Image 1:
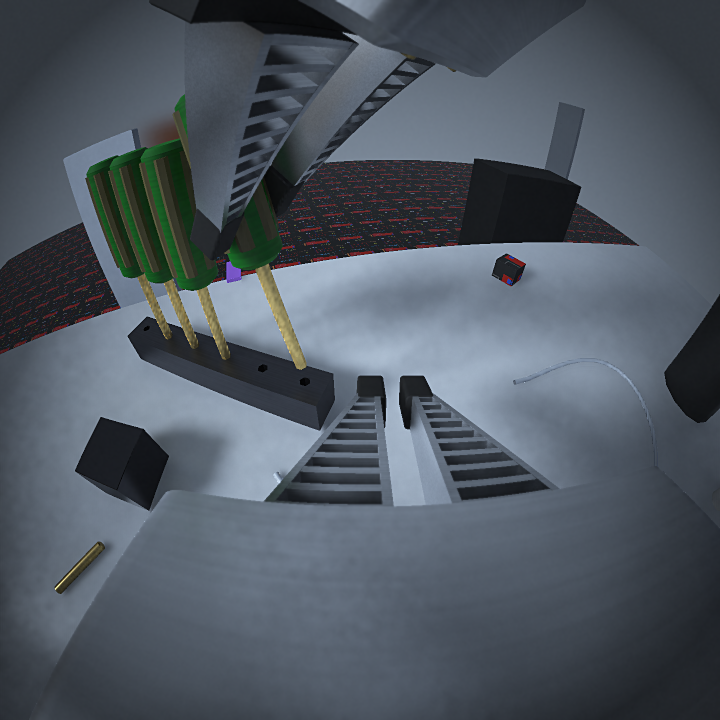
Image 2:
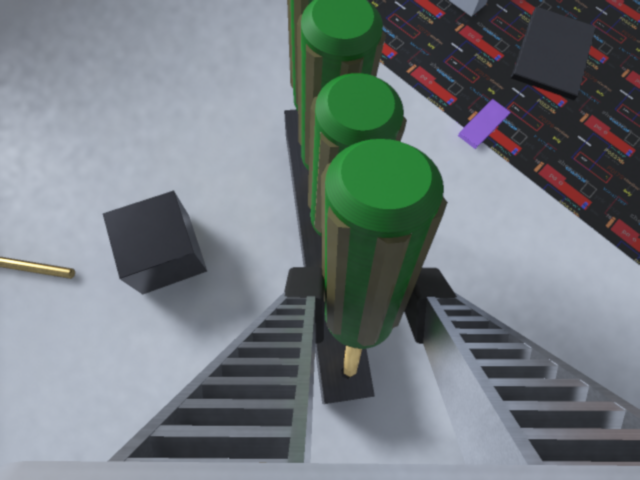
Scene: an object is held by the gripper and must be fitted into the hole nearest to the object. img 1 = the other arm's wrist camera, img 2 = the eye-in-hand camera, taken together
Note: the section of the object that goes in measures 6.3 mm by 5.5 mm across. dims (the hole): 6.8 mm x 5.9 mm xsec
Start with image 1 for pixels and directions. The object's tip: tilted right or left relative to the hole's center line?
right
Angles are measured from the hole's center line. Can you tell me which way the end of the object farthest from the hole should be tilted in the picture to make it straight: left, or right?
Right
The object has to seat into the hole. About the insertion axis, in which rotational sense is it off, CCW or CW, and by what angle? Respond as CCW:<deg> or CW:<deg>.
CW:9
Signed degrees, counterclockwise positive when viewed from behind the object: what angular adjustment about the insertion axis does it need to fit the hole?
+9
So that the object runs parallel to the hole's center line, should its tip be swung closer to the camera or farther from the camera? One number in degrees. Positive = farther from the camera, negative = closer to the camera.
5
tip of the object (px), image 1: (301, 366)
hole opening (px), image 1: (304, 381)
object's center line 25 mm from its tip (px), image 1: (287, 331)
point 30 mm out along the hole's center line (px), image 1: (298, 345)
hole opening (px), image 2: (347, 372)
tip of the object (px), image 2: (349, 370)
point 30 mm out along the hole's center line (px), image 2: (354, 367)
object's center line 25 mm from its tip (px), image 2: (352, 354)
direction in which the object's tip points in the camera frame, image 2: [0.01, 0.51, 0.86]
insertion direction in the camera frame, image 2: [-0.04, 0.34, 0.94]
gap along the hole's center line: 13.8 mm
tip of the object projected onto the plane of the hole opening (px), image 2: (347, 372)
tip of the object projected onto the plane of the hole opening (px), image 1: (304, 381)
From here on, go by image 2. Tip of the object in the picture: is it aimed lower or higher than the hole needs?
lower
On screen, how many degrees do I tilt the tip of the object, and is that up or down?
11°, up
